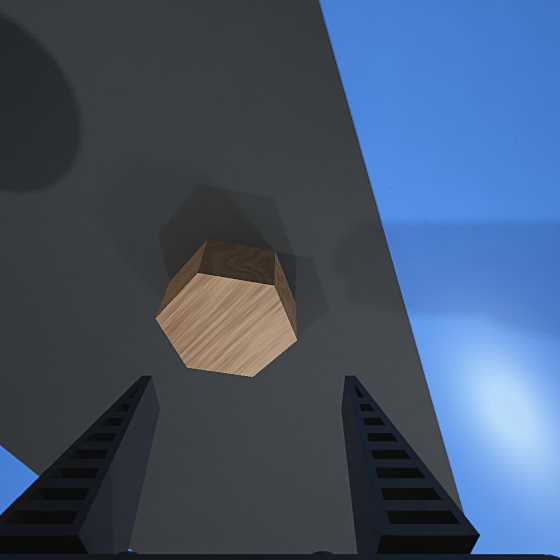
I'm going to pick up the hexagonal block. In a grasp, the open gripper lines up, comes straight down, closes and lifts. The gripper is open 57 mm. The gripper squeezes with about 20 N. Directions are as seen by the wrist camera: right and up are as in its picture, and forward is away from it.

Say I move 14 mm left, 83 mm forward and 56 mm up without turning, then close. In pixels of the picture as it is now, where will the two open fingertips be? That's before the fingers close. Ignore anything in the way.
(176, 237) and (289, 237)

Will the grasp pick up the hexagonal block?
No

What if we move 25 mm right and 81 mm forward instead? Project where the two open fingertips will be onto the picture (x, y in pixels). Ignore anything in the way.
(253, 349) and (368, 348)

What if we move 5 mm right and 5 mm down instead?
(173, 408) and (360, 407)

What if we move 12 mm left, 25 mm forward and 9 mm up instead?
(144, 348) and (300, 348)

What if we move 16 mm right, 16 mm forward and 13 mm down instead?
(215, 418) and (381, 418)

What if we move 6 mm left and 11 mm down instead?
(134, 428) and (321, 428)

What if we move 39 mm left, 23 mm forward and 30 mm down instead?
(65, 459) and (224, 459)

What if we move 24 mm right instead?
(234, 392) and (422, 392)
